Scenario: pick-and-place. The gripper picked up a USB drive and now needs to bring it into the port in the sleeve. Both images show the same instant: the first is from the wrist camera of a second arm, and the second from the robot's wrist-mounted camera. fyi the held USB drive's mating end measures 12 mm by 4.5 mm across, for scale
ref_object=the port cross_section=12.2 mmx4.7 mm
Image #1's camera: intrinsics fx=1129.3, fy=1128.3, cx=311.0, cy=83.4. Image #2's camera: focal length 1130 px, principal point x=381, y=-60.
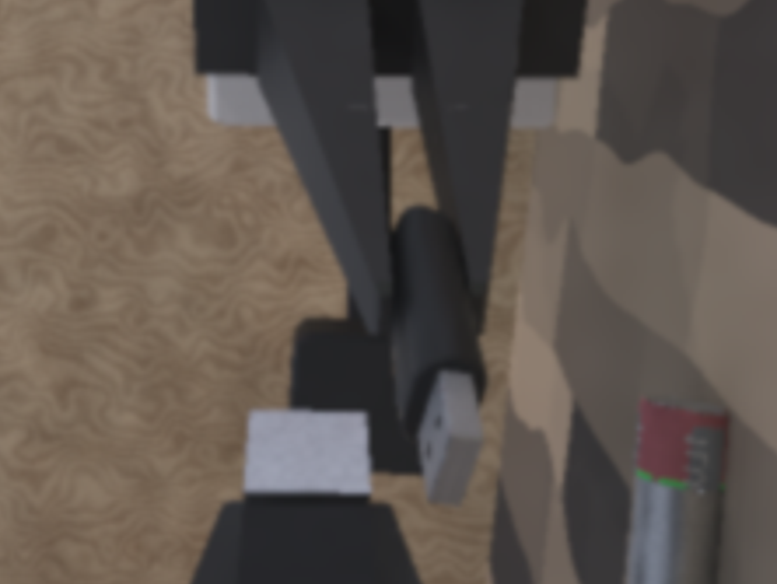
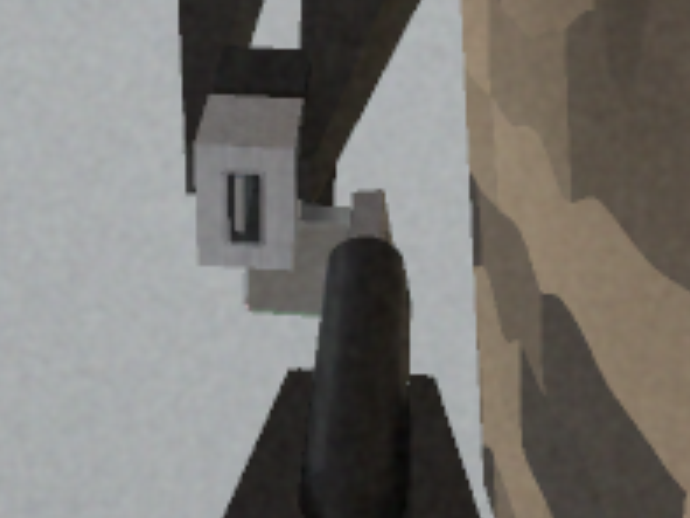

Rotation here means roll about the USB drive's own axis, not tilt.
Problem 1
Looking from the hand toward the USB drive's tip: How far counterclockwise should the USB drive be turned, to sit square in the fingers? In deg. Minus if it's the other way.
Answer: -11
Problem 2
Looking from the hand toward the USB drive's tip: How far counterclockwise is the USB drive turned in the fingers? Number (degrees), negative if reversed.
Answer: 11
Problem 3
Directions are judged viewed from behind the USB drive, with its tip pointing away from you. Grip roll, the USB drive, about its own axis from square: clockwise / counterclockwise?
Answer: counterclockwise
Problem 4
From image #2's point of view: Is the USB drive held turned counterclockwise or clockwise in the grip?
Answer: counterclockwise
